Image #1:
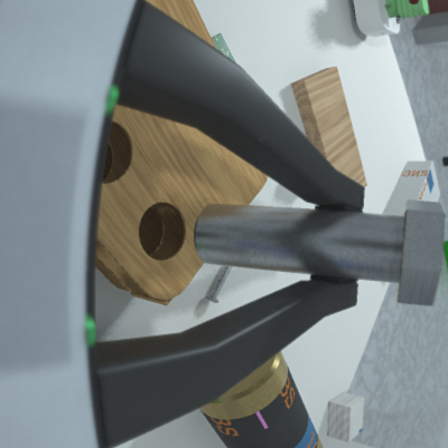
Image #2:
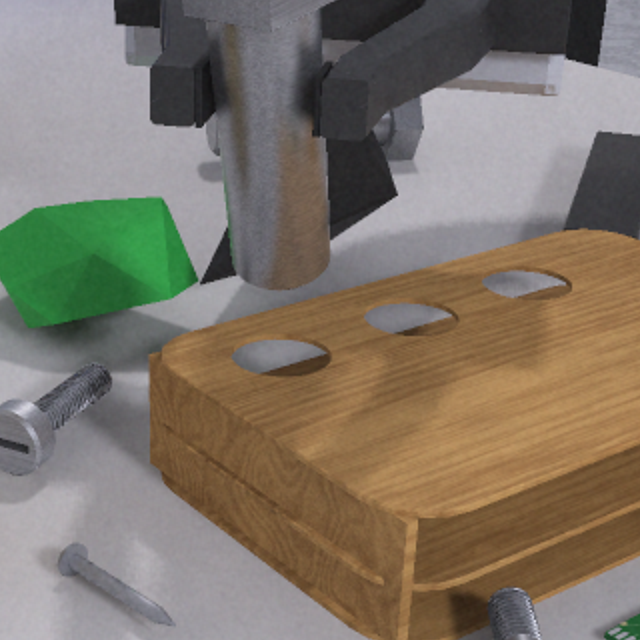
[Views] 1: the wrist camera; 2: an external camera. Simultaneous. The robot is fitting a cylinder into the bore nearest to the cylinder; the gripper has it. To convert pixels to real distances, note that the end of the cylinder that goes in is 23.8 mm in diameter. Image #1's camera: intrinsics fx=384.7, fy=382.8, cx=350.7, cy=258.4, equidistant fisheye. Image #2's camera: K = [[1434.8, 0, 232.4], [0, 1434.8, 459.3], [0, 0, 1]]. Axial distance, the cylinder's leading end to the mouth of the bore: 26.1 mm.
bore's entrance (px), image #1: (163, 231)
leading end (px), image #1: (206, 233)
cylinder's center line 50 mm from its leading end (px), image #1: (330, 243)
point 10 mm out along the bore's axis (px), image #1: (176, 231)
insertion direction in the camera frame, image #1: [-0.88, -0.07, 0.47]
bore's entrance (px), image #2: (281, 354)
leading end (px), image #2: (281, 262)
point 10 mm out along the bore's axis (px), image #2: (282, 318)
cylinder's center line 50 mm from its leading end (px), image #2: (268, 87)
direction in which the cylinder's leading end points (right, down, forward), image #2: [0.08, 0.65, 0.76]
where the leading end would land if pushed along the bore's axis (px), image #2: (278, 360)
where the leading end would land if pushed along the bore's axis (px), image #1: (169, 232)

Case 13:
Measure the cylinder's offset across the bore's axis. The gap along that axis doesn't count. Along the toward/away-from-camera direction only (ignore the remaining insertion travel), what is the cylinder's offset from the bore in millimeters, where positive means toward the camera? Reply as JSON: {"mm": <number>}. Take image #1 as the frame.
{"mm": -3.4}

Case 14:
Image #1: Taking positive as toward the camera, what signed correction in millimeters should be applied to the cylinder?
+3.4 mm

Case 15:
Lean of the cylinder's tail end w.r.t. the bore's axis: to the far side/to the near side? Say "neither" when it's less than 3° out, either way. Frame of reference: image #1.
far side

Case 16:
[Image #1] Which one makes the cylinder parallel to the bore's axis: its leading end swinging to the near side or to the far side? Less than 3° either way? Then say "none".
far side

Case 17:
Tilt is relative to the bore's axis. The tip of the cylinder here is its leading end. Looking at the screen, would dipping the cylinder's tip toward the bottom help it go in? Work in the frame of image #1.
Yes

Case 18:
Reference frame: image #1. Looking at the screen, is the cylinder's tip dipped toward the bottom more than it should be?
No

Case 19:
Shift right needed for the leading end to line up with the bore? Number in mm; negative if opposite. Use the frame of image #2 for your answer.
+0.7
